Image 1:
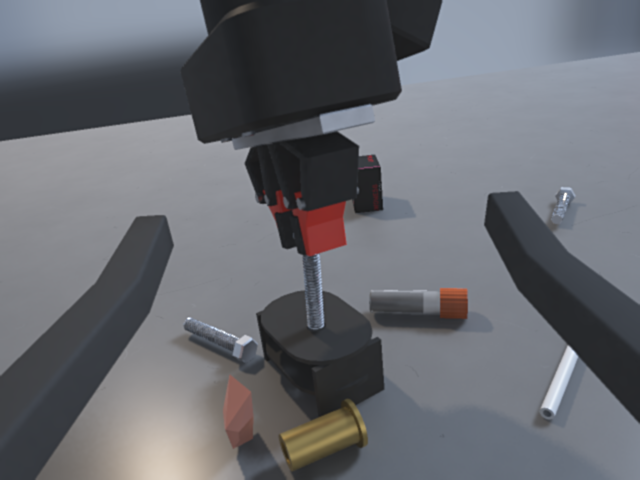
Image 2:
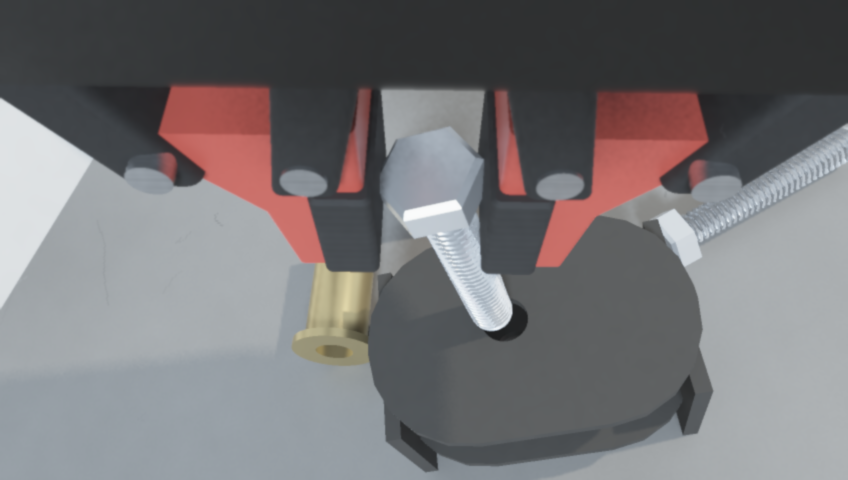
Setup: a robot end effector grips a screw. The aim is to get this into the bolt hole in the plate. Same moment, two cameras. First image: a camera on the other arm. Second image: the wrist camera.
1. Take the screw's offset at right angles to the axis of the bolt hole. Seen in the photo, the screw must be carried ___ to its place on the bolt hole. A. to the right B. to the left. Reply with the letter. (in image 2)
A
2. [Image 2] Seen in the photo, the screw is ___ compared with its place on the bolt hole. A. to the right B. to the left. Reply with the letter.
B
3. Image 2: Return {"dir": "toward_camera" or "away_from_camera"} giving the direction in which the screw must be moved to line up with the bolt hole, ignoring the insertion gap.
{"dir": "toward_camera"}
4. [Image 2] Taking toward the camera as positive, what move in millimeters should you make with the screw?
1.5 mm
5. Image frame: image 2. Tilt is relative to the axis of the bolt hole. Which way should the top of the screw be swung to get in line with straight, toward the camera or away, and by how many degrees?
Away from the camera, 3°
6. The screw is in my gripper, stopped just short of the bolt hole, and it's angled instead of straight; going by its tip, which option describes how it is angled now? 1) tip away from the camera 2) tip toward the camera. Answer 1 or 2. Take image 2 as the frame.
1
